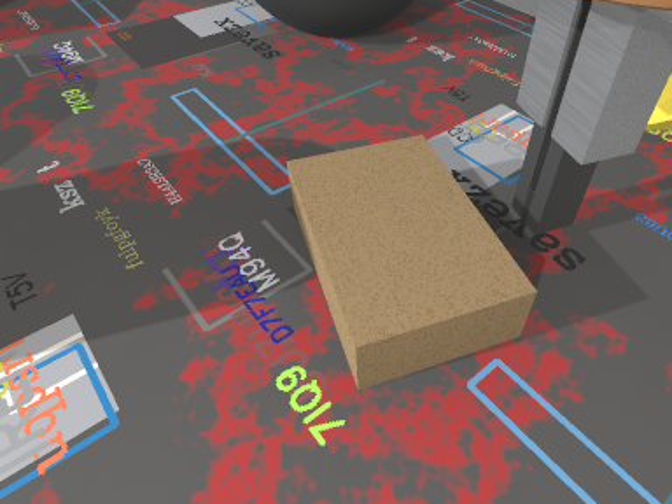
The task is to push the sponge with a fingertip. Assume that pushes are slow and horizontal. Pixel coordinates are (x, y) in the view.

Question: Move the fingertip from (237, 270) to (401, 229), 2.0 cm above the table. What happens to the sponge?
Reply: It slides along with almost no turn.
